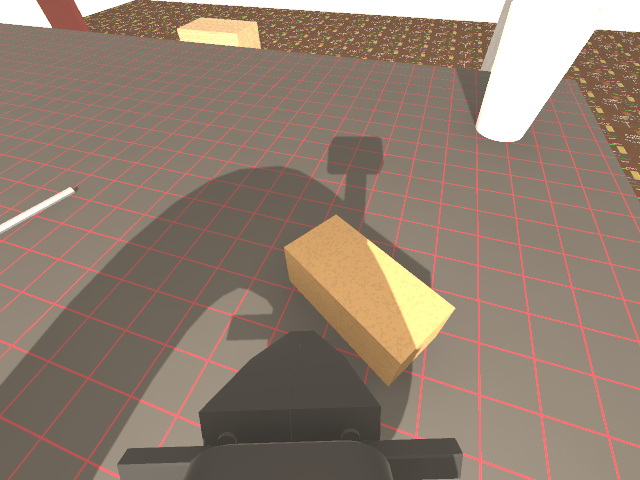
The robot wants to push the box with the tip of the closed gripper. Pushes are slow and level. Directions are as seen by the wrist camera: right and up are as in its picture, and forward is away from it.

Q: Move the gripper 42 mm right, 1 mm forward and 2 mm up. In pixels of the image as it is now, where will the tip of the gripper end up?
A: (385, 332)

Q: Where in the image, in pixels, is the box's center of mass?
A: (359, 292)

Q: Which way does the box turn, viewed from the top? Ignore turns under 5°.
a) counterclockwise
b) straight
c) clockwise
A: a
